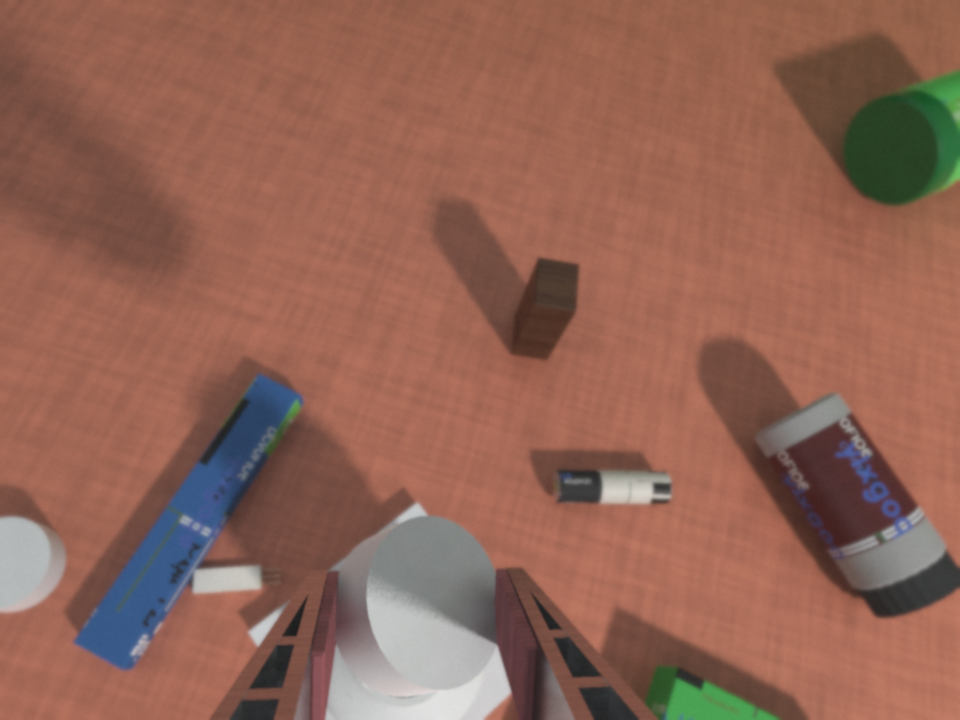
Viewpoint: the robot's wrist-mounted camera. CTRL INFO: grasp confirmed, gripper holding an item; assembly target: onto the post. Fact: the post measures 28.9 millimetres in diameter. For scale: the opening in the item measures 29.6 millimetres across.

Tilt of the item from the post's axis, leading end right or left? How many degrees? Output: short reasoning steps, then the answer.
Leading end at [400, 610]
10 mm back along its center line: [427, 601]
If it were straight, that would be at [401, 608]
The difference has a component of 25.7 px right
At about 4.99 px/mm, that's 25.7 / 4.99 = 5.2 mm
Its back end leans asin(5.2 / 10) = 31° that way, so its leading end points left
Answer: left, 31 degrees
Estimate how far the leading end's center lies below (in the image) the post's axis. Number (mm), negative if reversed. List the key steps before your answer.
Leading end at [400, 610], post at [405, 650]
Gap along the axis ≈ 48.8 mm
Pushed straight on, it lands at [395, 618]
Its miss has a component of 32.0 px up in the image
Scale that way ≈ 3.91 px/mm
Offset = 32.0 / 3.91 = 8.2 mm
Answer: -8.2
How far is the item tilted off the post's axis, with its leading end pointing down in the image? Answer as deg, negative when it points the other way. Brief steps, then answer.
Leading end at [400, 610]
10 mm back along its center line: [427, 601]
If it were straight, that would be at [401, 608]
The difference has a component of 6.8 px up in the image
At about 5.28 px/mm, that's 6.8 / 5.28 = 1.3 mm
Its back end leans asin(1.3 / 10) = 7° that way, so its leading end points down in the image
Answer: +7
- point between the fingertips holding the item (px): [417, 601]
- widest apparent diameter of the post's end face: 110 px
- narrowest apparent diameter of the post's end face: 100 px
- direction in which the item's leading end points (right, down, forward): [-0.63, 0.42, 0.66]
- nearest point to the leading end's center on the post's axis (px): [414, 652]
